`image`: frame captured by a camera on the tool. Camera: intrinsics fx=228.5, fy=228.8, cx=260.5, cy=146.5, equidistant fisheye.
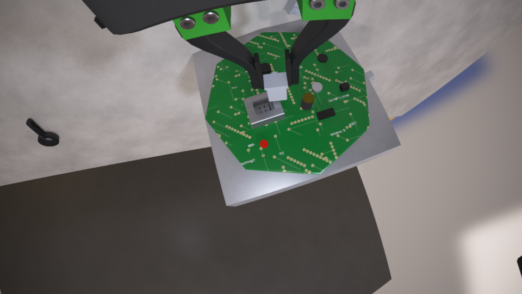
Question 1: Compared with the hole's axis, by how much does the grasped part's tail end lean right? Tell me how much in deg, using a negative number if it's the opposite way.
0
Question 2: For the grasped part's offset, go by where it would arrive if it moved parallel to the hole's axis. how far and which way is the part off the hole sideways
9.5 mm right
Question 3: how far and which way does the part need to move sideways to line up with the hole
9.5 mm left
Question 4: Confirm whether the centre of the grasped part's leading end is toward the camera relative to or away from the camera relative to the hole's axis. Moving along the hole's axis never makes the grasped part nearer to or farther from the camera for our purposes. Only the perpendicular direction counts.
Away
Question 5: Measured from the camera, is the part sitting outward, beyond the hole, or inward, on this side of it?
Outward
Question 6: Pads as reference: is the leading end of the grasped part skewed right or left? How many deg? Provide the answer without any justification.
0°
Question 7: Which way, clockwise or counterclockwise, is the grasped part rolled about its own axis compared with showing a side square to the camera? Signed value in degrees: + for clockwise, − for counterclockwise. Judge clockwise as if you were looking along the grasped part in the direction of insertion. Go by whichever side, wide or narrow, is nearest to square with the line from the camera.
1
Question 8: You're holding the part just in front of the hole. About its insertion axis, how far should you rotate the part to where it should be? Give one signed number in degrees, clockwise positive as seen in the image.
-13°
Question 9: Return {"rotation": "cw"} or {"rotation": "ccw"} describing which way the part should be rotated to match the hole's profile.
{"rotation": "ccw"}
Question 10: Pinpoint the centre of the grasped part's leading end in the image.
(277, 94)
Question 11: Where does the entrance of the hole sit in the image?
(263, 105)
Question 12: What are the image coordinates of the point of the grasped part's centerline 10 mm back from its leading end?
(276, 86)
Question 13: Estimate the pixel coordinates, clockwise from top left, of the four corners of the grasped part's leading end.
(267, 89), (285, 87), (287, 99), (268, 102)
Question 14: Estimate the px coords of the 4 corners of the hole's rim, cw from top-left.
(252, 102), (270, 96), (274, 109), (256, 115)
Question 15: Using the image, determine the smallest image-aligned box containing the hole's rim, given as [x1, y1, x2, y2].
[252, 96, 274, 115]
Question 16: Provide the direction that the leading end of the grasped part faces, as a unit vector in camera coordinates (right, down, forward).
[0.13, 0.28, 0.95]
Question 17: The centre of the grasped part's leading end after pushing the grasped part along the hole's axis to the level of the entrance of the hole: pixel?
(277, 95)
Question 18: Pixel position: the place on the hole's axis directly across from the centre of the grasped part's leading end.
(263, 104)
